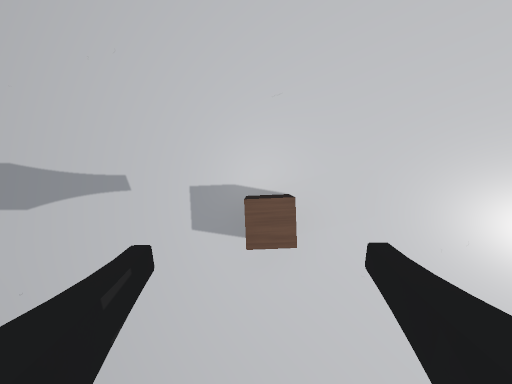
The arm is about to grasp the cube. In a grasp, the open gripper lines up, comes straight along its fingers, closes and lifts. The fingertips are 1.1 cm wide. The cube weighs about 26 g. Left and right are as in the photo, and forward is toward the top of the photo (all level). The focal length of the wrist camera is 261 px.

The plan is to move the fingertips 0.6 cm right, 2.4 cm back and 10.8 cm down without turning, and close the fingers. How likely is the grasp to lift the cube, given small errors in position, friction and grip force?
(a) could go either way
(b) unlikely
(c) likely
b
